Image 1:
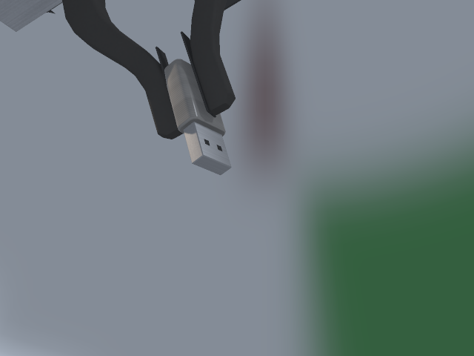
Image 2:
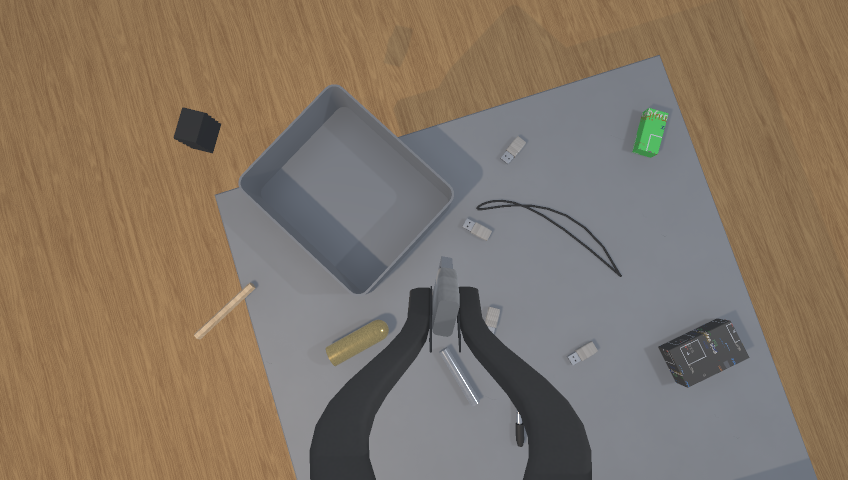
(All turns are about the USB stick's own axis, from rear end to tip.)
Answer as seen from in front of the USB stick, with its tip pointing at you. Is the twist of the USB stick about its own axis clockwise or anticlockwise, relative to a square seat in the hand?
anticlockwise
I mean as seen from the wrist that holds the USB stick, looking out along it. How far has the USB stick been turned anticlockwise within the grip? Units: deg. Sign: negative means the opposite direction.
-13.2
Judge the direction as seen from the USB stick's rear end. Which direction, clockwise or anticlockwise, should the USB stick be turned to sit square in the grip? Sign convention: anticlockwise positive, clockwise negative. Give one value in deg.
13.2
